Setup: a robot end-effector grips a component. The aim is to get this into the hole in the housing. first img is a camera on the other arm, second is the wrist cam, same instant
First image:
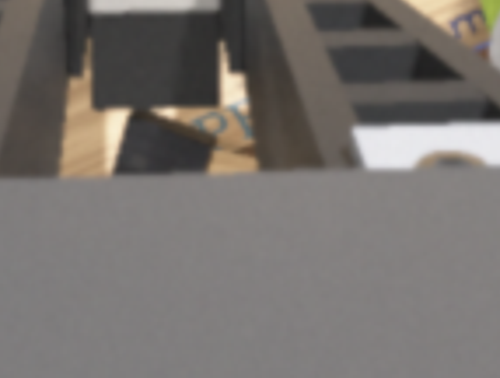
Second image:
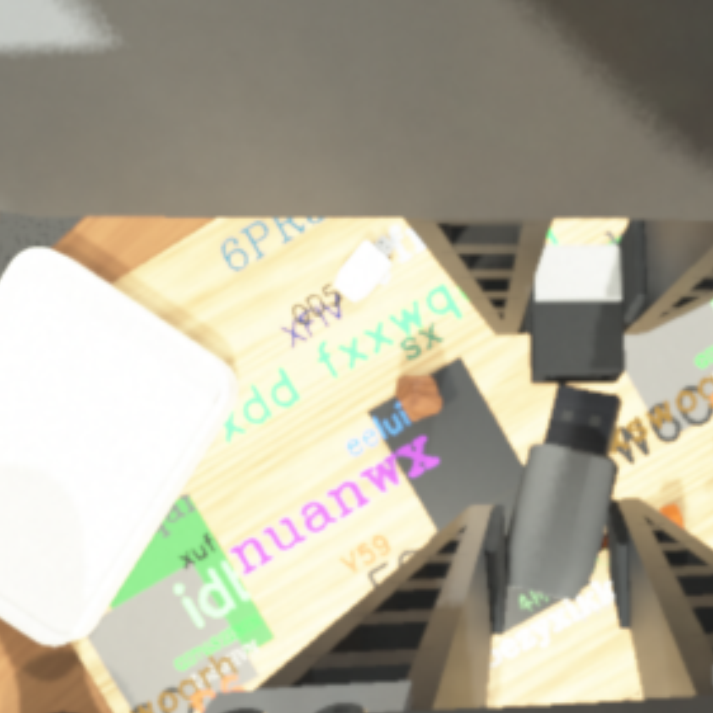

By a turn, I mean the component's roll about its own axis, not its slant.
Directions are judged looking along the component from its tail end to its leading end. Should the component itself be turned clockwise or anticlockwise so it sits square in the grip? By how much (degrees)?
12° clockwise
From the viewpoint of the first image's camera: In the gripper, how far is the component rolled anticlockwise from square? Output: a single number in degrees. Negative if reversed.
-12
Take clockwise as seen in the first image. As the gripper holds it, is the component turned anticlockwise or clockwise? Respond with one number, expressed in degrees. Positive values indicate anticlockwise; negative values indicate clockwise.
-12
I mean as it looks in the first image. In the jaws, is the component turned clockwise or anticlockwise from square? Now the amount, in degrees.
12° clockwise
